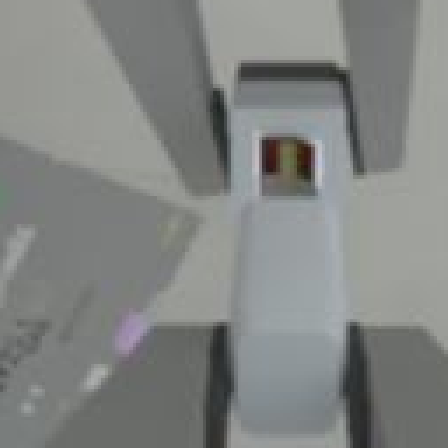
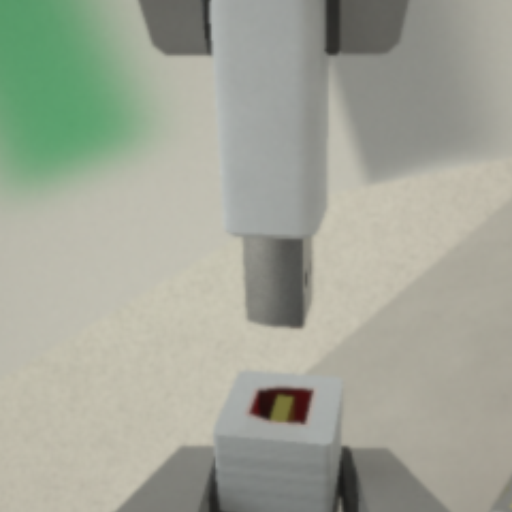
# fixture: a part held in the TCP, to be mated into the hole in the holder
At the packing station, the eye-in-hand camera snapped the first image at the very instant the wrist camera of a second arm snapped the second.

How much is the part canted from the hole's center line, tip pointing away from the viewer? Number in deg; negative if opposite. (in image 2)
0
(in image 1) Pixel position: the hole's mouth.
(288, 165)
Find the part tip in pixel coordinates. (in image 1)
(288, 205)
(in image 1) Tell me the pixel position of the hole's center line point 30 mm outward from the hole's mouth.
(287, 263)
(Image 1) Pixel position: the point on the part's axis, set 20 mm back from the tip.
(287, 279)
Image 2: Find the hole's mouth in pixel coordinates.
(281, 404)
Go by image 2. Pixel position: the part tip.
(279, 313)
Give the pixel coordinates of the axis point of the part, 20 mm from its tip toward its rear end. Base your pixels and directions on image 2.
(275, 152)
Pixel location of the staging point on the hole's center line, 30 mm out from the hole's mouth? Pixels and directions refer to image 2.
(276, 185)
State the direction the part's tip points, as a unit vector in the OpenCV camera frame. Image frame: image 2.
[0.02, 0.88, 0.47]
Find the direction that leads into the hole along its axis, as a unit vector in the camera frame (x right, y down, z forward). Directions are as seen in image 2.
[0.02, 0.88, 0.47]
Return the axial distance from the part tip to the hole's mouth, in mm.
13.7
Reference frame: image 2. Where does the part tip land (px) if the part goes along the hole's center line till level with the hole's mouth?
(281, 404)
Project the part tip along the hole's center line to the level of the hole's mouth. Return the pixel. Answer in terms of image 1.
(288, 165)
